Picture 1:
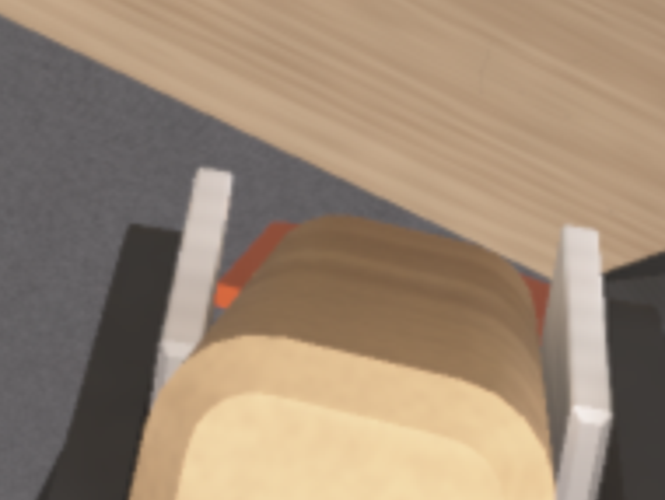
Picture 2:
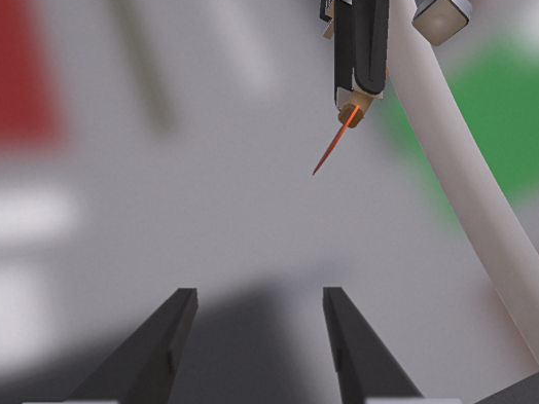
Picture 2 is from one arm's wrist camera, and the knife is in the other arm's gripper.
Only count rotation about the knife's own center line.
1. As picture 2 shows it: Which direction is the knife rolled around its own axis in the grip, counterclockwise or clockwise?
Counterclockwise

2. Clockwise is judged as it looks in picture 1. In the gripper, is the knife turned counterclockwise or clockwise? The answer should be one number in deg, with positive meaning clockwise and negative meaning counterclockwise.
3.8

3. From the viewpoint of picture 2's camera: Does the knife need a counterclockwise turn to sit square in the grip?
No

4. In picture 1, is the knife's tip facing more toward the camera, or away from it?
Away
